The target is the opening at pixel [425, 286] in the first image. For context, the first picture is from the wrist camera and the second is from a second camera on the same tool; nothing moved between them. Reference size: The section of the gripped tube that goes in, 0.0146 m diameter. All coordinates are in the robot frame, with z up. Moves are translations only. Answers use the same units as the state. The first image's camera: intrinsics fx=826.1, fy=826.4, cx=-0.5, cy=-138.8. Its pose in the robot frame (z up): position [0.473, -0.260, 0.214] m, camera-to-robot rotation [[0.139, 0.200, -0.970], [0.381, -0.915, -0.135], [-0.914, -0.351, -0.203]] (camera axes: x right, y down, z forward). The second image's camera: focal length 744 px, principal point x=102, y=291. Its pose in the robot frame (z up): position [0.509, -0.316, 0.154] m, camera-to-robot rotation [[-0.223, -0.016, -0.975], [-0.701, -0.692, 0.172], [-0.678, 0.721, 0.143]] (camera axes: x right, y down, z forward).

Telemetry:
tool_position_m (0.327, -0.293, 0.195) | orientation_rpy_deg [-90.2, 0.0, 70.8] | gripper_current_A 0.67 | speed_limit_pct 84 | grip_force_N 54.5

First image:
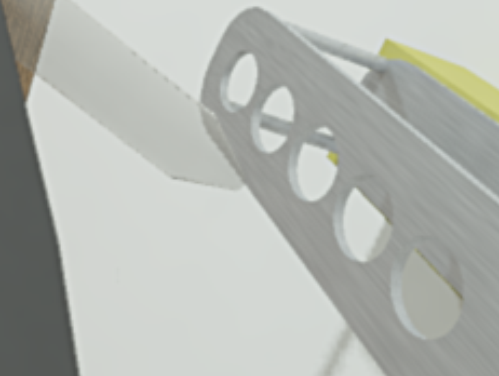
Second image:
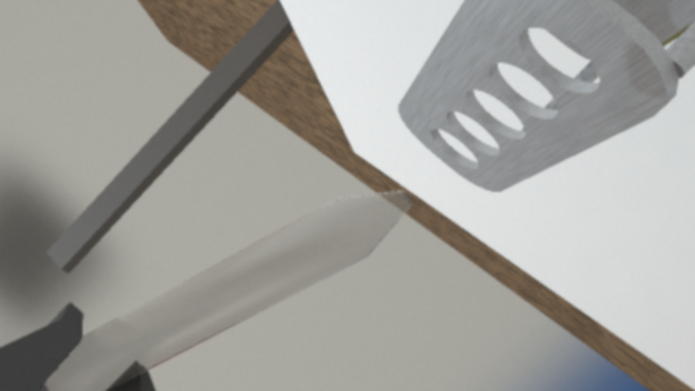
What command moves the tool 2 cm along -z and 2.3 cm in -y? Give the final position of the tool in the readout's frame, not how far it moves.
(0.327, -0.316, 0.175)
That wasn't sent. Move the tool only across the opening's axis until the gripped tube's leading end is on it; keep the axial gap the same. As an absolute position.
(0.342, -0.294, 0.195)
